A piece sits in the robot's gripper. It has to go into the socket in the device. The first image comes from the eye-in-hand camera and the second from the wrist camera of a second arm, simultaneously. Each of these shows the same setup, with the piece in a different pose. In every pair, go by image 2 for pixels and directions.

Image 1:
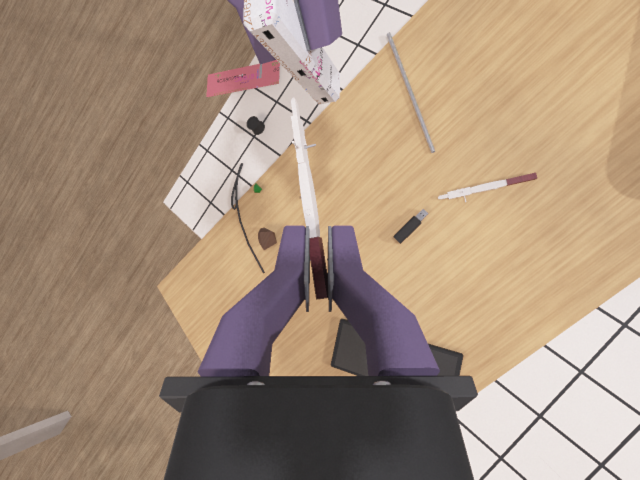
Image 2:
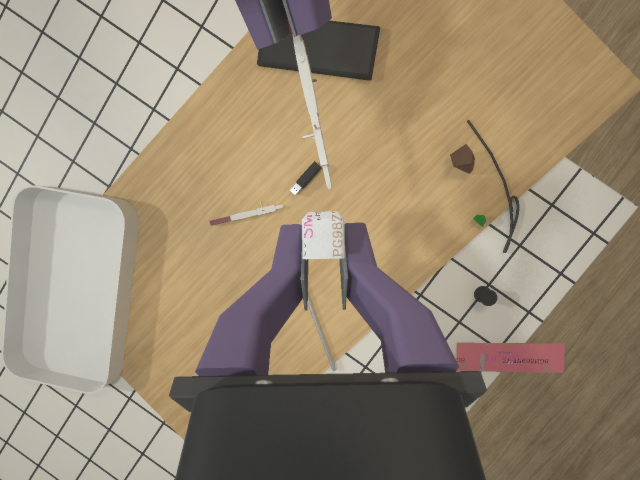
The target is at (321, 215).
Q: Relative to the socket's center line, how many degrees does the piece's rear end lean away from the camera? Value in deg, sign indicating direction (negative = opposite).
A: -1

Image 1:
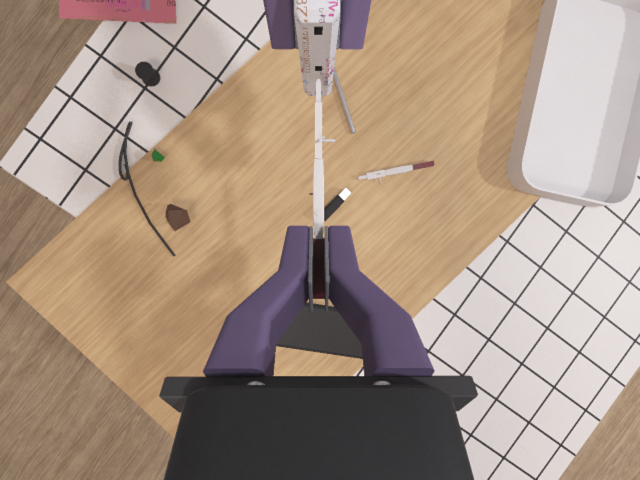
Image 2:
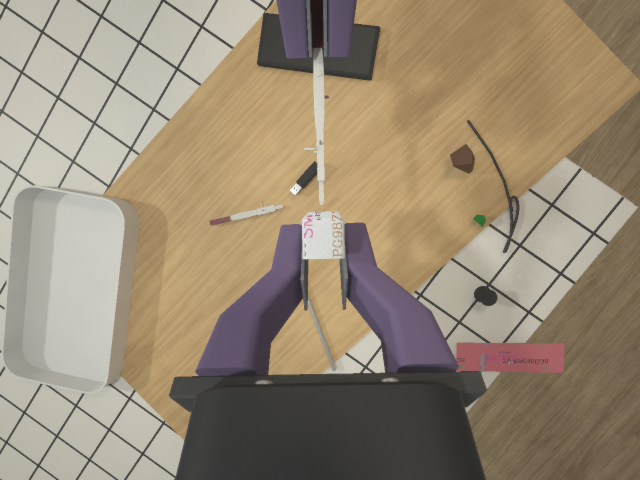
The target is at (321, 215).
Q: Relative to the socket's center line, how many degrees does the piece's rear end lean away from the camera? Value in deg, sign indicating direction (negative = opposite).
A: 0

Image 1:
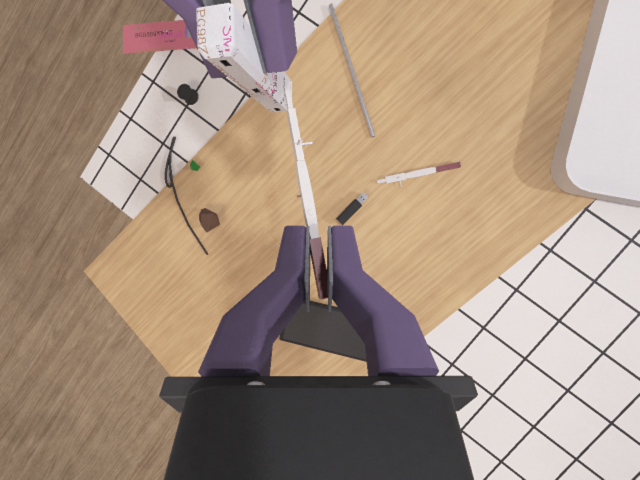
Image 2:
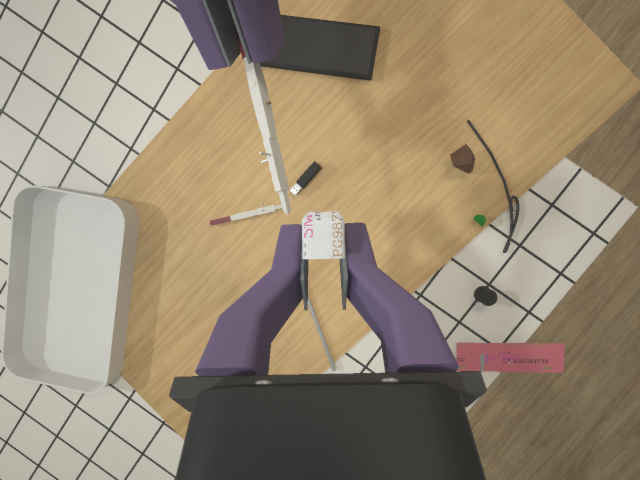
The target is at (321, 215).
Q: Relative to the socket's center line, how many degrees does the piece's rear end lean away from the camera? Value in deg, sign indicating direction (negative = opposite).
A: -3
